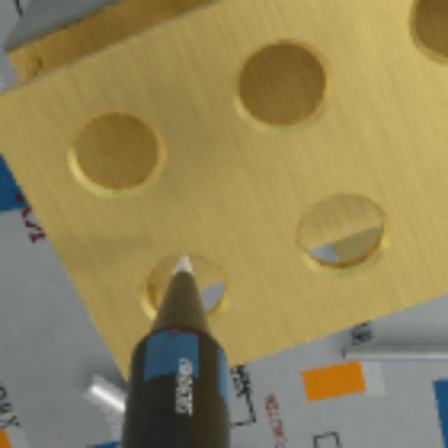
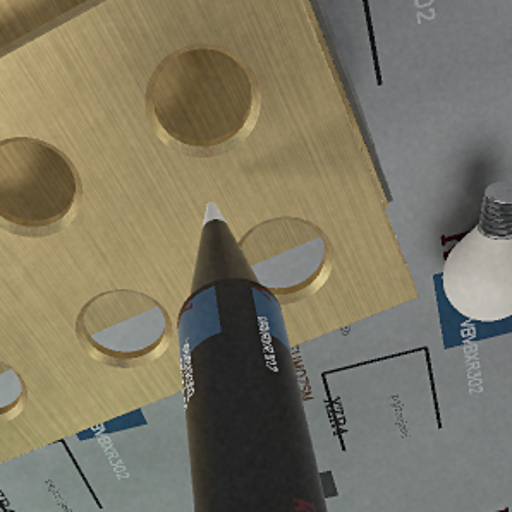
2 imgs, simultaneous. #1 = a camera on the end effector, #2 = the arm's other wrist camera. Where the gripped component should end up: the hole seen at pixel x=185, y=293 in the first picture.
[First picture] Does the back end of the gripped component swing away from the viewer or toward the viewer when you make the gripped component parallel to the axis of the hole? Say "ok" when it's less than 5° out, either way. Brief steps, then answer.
Leading end at [184, 258]
50 mm back along its center line: [177, 400]
If it were straight, that would be at [189, 401]
The difference has a component of 1.0 px toward the viewer
At about 4.55 px/mm, that's 1.0 / 4.55 = 0.2 mm
Its back end leans asin(0.2 / 50) = 0° that way
Answer: ok
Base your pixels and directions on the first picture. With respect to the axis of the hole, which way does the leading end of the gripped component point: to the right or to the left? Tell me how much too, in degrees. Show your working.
Leading end at [184, 258]
50 mm back along its center line: [177, 400]
If it were straight, that would be at [189, 401]
The difference has a component of 12.2 px to the left
At about 5.64 px/mm, that's 12.2 / 5.64 = 2.2 mm
Its back end leans asin(2.2 / 50) = 3° that way, so its leading end points to the right
Answer: right, 3°
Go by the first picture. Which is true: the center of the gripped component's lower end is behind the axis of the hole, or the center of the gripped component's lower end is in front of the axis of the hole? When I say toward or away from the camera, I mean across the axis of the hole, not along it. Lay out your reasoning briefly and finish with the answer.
The first picture: leading end at [184, 258], hole at [185, 293]
The second picture: leading end at [211, 205], hole at [202, 103]
Let g be the gap along the axis, d the offset away from the first picture's camera, and s the offset to the right in the first picture
s ≈ 0.0 mm
In the first picture it looks -8.0 mm out along the axis: 0.54 g + 0.84 d = -8.0
In the second picture it looks 19.5 mm out along the axis: 0.4 g - 0.92 d + 0.01 s = 19.5
Solving: g = 10.8 mm, d = -16.5 mm
Answer: in front
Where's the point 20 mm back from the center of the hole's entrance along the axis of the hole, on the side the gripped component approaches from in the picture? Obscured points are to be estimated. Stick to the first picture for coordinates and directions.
[187, 341]
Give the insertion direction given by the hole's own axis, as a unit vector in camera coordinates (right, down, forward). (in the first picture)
[0.04, -0.39, 0.92]
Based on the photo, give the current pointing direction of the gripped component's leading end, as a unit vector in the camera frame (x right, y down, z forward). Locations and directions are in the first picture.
[0.08, -0.38, 0.92]
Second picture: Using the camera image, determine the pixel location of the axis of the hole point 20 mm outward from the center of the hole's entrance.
[206, 149]
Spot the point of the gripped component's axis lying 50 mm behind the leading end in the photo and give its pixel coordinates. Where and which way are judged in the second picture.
[235, 358]
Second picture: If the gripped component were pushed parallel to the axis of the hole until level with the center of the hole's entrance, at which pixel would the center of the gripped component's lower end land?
[209, 179]
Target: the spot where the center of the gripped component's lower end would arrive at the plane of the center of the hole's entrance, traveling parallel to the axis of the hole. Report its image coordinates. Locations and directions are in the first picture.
[183, 235]
